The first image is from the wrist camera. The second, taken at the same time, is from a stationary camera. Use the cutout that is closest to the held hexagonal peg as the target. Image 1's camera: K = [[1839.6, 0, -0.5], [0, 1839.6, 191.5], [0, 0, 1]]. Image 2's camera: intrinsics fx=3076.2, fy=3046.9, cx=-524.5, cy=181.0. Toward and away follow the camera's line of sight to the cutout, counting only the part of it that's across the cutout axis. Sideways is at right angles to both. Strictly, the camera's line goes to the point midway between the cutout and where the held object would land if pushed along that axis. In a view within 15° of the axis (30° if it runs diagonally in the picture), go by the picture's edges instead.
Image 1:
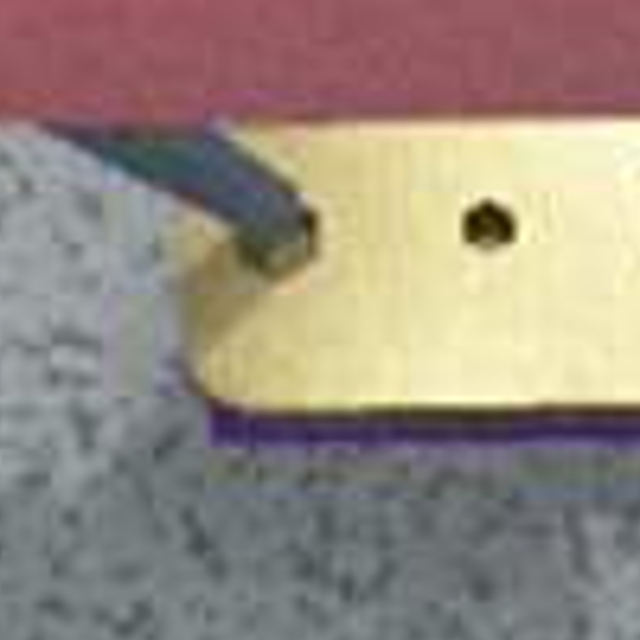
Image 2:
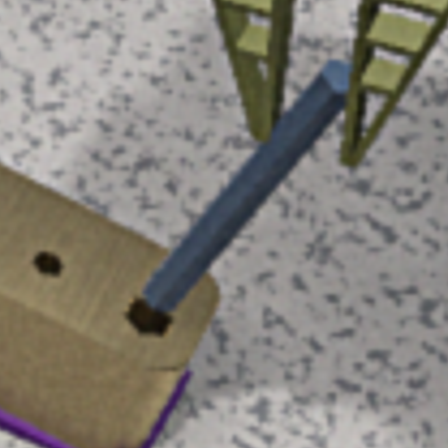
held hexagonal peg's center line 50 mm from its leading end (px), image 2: (272, 160)
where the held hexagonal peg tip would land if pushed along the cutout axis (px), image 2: (146, 321)
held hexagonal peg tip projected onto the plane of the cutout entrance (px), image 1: (276, 222)
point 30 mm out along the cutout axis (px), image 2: (194, 230)
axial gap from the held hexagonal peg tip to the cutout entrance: 0.96 cm
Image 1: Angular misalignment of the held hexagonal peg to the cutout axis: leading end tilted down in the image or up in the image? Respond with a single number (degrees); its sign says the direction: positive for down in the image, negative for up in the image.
-0.6
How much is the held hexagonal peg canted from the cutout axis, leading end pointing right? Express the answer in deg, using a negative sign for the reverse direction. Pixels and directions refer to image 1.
7.8
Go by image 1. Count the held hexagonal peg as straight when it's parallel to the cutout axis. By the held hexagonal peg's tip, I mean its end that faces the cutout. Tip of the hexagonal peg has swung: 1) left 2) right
2
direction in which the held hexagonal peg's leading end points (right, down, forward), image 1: [0.39, 0.16, 0.91]
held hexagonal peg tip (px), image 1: (266, 207)
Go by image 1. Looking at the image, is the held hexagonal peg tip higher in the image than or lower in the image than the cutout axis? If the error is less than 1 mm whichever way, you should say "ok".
higher
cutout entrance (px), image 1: (276, 236)
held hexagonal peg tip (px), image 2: (160, 295)
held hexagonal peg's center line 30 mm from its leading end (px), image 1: (184, 159)
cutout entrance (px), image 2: (149, 316)
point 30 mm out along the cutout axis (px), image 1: (240, 188)
